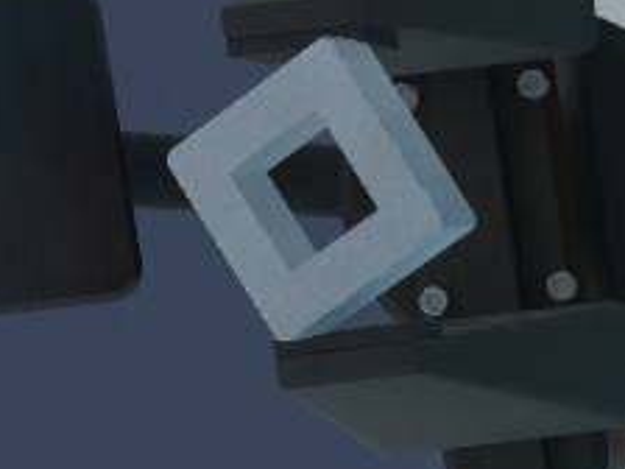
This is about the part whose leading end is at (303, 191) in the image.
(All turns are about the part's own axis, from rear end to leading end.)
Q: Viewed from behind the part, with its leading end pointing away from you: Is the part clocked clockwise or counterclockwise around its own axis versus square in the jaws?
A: clockwise

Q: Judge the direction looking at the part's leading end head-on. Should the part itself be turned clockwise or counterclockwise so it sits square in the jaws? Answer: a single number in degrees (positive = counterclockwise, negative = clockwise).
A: -26

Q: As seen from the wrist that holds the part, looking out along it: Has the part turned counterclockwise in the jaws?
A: no
